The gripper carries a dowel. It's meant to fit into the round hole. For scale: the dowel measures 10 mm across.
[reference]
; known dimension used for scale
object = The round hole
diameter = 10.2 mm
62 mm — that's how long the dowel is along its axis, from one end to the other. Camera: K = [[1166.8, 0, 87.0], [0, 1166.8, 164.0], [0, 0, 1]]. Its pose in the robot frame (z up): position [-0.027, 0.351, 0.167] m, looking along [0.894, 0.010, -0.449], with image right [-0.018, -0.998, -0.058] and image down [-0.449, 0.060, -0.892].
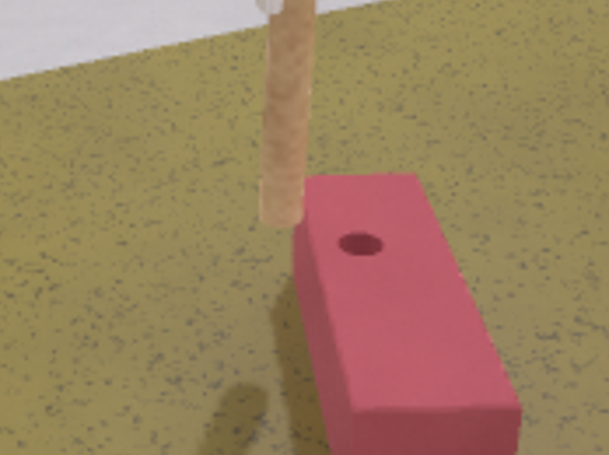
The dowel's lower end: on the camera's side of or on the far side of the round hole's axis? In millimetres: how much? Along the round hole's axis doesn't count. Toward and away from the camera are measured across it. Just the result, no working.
far side, 3.0 mm
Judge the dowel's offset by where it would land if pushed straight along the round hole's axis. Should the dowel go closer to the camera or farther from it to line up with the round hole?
Closer
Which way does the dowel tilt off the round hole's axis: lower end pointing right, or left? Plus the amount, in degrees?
left, 2°
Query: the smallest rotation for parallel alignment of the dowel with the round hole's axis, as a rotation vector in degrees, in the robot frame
[-2, 1, 0]
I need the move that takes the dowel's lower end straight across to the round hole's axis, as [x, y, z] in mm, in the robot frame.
[-6.8, -17.2, 0.0]
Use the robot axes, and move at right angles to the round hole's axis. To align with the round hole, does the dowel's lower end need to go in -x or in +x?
-x
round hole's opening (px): [360, 244]
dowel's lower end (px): [280, 216]
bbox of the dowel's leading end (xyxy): [258, 205, 302, 227]
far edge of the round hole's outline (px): [360, 232]
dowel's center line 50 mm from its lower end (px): [292, 10]
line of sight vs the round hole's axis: 59°
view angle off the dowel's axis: 60°
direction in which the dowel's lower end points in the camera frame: [0.03, 0.89, 0.46]
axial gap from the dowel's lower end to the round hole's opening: 4.5 mm
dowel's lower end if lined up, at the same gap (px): [361, 226]
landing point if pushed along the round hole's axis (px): [279, 233]
